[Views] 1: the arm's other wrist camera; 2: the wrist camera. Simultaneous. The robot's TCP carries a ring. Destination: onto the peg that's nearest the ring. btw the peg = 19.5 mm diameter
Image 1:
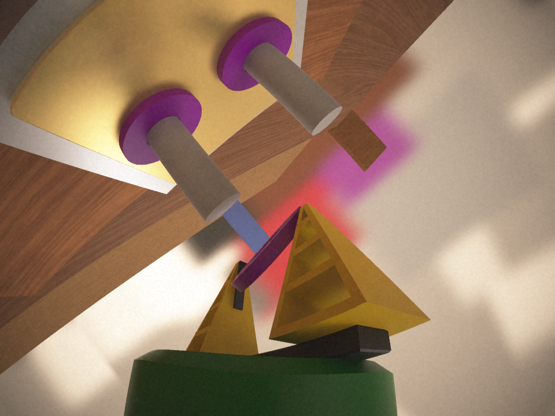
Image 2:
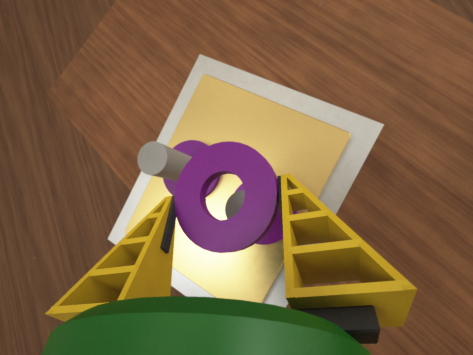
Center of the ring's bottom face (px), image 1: [265, 244]
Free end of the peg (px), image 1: [223, 208]
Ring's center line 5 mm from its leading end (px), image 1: [274, 252]
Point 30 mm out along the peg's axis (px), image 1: [268, 261]
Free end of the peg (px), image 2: [243, 209]
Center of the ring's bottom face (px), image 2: [226, 197]
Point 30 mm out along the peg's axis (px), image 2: [224, 208]
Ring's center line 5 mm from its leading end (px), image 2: [221, 195]
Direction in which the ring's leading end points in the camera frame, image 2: [0.39, 0.19, 0.90]
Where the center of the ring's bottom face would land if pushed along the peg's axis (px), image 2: [241, 199]
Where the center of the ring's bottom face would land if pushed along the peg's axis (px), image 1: [230, 203]
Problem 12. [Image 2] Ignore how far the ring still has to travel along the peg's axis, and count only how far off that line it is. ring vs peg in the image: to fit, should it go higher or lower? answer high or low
low
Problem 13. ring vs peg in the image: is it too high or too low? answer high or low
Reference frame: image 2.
high
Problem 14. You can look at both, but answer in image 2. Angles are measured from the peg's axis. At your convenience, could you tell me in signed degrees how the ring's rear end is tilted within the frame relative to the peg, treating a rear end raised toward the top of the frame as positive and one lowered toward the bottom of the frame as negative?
+5°
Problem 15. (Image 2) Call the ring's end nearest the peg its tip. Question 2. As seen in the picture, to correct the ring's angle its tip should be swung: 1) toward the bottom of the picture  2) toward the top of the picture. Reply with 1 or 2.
2
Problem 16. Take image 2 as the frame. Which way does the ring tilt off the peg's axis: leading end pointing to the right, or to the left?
Right
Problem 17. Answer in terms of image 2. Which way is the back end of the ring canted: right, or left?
It's canted left.
